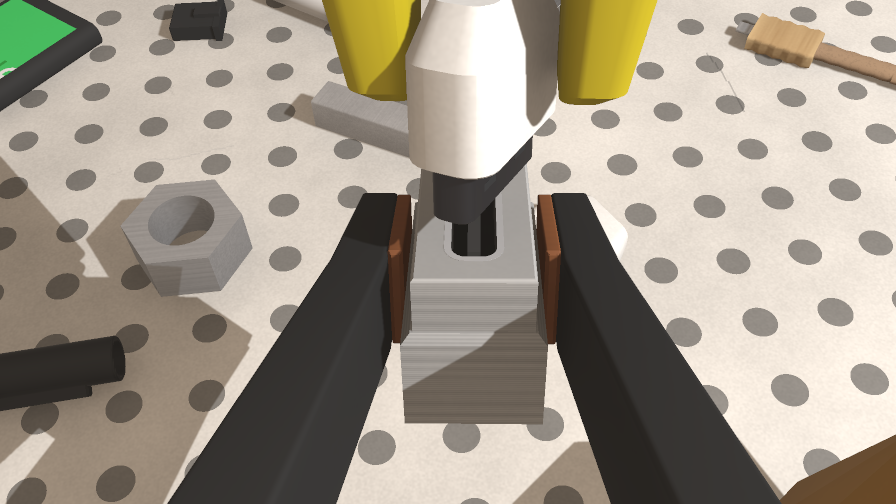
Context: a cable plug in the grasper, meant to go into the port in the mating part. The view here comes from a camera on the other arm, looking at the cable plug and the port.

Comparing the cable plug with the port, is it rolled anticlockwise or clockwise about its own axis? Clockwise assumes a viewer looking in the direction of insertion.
clockwise
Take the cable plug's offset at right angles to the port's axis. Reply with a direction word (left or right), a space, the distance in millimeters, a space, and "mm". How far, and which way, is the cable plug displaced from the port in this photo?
right 1.4 mm
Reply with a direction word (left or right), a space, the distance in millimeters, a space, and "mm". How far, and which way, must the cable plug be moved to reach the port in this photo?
left 1.4 mm
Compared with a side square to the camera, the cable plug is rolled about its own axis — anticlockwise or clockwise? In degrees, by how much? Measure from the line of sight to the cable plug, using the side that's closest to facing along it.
25 deg clockwise
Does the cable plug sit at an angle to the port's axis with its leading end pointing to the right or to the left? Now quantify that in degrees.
0 deg
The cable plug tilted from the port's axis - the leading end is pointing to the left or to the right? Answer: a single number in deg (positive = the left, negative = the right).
0
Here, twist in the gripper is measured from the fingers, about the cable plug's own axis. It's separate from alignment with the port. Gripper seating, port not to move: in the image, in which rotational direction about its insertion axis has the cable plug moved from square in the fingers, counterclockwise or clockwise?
Clockwise
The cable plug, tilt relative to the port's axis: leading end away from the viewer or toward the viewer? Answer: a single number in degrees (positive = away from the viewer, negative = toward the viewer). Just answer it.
-1
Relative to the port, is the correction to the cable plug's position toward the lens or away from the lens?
Away from the lens
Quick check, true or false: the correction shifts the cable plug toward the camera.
False
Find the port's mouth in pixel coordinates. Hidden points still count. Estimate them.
[474, 211]
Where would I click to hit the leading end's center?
[485, 184]
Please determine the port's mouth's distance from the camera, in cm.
11.7 cm
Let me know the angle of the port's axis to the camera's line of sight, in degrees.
57
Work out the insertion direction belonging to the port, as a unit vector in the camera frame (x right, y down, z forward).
[0.02, 0.82, 0.58]
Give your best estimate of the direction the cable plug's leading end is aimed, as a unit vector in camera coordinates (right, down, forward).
[0.01, 0.83, 0.56]
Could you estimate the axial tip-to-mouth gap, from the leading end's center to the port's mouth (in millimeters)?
5.6
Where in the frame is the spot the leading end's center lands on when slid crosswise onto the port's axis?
[474, 175]
